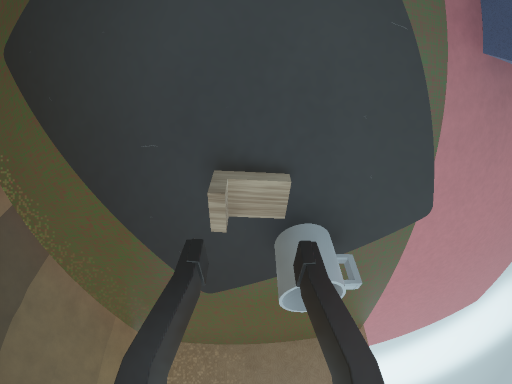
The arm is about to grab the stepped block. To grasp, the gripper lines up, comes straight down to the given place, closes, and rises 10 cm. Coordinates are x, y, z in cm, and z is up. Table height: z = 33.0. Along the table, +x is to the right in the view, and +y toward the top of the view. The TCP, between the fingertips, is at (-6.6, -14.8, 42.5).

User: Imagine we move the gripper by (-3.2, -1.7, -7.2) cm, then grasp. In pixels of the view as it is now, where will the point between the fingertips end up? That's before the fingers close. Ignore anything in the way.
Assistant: (217, 204)

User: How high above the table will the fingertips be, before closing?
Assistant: 2.3 cm

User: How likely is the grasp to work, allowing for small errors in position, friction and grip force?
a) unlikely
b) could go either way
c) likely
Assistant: c

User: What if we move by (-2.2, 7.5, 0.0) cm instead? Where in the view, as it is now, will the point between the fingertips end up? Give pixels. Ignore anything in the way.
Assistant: (198, 141)

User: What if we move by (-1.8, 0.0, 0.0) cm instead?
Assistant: (222, 253)
